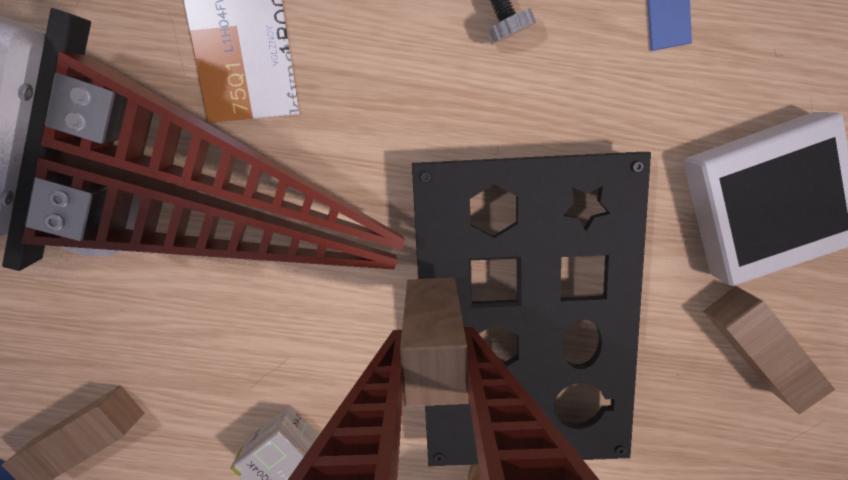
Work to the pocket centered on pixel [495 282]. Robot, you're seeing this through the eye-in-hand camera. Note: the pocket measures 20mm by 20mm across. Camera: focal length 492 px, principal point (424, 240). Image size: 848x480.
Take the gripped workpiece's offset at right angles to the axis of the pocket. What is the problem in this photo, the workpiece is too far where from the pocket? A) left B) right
A

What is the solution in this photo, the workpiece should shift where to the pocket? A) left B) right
B

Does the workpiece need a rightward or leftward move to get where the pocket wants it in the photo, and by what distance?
Rightward, 27.5 mm
